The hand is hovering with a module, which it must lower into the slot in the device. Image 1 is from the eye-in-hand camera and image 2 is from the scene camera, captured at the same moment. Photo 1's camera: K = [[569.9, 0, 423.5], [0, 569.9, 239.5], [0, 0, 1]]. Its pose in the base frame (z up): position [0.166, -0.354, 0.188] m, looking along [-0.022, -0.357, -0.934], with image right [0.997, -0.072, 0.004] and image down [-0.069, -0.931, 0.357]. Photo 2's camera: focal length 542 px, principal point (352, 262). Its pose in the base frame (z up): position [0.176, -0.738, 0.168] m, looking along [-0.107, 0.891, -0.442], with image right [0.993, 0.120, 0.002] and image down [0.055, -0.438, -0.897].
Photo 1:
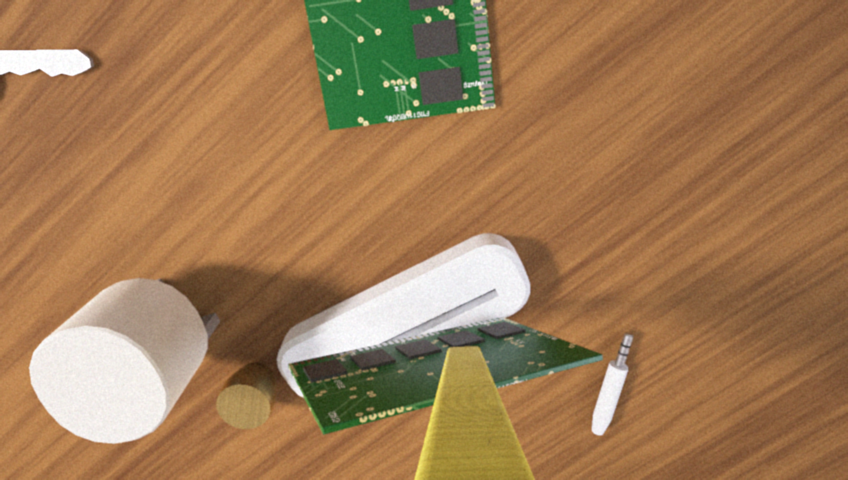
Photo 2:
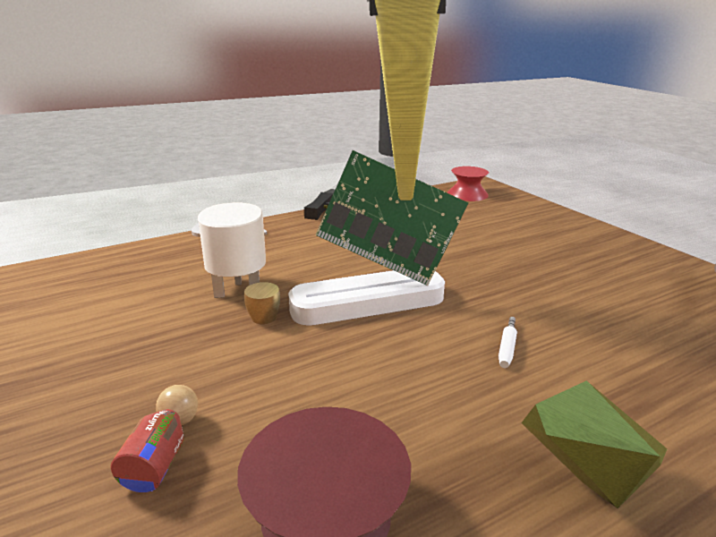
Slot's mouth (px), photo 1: (401, 338)
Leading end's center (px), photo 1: (402, 340)
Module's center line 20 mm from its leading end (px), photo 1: (424, 355)
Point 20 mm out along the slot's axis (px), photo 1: (399, 370)
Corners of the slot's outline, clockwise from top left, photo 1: (308, 377), (495, 288), (499, 296), (313, 384)
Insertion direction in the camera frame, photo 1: [0.00, -0.36, 0.93]
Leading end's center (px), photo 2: (371, 260)
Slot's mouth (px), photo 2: (367, 286)
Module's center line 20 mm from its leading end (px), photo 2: (385, 230)
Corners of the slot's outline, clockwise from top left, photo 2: (305, 294), (424, 276), (427, 279), (306, 297)
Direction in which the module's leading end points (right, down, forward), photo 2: [-0.41, 0.89, 0.20]
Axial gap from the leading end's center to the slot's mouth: 13.9 mm
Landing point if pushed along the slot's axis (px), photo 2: (371, 281)
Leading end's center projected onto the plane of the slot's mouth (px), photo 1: (403, 319)
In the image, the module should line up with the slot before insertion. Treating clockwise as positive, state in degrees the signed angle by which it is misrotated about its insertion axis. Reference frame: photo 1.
+24°
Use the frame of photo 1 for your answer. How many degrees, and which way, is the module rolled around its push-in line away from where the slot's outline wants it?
24° clockwise.
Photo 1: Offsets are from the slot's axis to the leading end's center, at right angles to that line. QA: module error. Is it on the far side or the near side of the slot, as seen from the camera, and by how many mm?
Near side, 7.3 mm
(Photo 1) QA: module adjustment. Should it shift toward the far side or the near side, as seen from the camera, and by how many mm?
Far side, 7.3 mm
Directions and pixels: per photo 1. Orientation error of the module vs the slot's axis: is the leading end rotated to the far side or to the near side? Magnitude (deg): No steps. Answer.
19° to the far side
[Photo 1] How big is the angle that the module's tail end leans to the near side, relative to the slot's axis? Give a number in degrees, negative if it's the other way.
+19
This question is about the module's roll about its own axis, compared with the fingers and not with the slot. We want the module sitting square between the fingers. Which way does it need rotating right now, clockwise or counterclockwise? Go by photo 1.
It needs rotating counterclockwise, by 3°.
